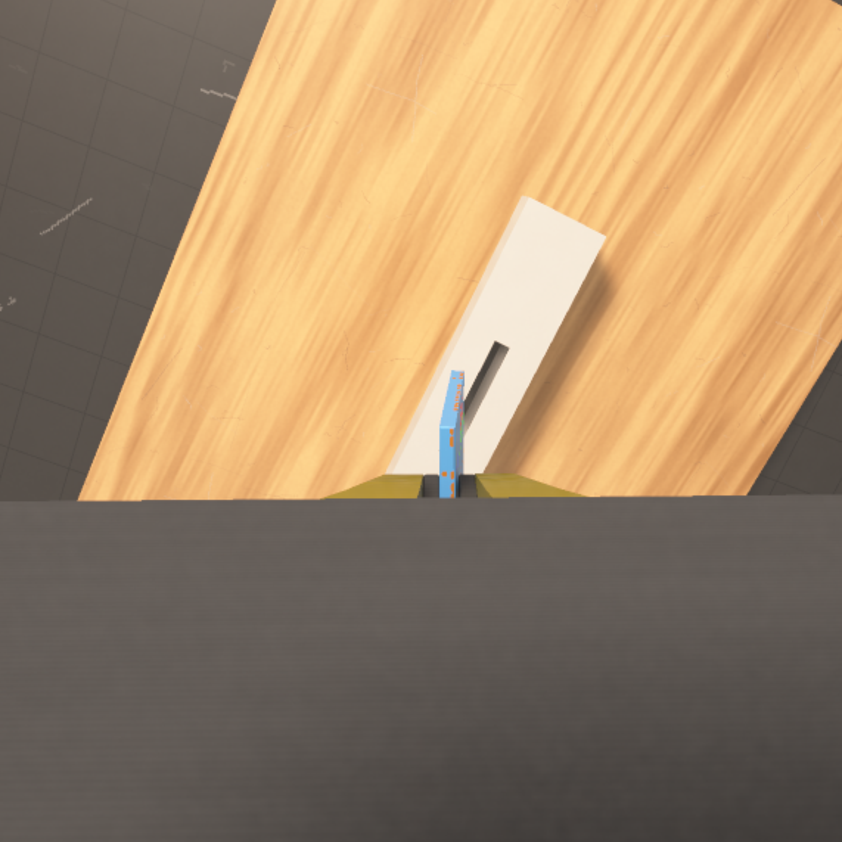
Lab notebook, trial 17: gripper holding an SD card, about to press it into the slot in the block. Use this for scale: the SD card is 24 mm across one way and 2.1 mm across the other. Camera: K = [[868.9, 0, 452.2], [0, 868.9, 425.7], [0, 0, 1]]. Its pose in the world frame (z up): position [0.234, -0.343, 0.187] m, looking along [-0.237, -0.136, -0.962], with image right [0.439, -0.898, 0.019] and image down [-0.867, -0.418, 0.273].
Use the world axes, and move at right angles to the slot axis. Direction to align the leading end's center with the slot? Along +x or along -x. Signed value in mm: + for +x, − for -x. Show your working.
Move right ≈ 3.9 mm, along [0.44, -0.90, 0.00]
Move down in the image ≈ 0.2 mm, along [-0.90, -0.44, 0.00]
x: 3.9 × 0.44 + 0.2 × -0.9 = 1.5 mm
Answer: 1.5
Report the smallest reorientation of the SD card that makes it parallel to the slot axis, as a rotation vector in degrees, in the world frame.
[3, 3, 0]
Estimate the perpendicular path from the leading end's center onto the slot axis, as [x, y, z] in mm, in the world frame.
[1.5, -3.6, 0.0]
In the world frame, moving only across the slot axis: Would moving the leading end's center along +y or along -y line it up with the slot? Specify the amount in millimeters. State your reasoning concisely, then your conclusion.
Move right ≈ 3.9 mm, along [0.44, -0.90, 0.00]
Move down in the image ≈ 0.2 mm, along [-0.90, -0.44, 0.00]
y: 3.9 × -0.9 + 0.2 × -0.44 = -3.6 mm
Answer: -y, 3.6 mm
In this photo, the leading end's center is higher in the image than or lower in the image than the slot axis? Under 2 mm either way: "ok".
ok
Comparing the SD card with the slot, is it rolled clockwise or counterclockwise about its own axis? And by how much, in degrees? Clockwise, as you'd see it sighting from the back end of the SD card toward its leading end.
Counterclockwise, 26°
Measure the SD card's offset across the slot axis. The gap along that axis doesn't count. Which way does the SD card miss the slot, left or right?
left
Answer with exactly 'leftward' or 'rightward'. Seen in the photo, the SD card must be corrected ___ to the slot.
rightward
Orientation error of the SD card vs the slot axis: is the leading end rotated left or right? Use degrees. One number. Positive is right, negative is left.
4
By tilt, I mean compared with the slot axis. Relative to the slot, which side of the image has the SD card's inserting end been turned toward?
Right
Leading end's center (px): (457, 439)
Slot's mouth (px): (473, 400)
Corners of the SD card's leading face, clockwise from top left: (451, 370), (464, 370), (463, 505), (451, 505)
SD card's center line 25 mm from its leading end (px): (450, 493)
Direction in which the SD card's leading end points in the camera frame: [0.05, -0.29, 0.96]
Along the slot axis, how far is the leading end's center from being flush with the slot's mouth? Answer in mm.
Can't tell exactly from nearly end-on: about 14 to 32 mm. A look from the side would settle it.
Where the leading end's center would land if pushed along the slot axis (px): (454, 399)
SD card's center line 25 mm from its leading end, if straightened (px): (462, 490)
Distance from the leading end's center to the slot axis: 3.9 mm
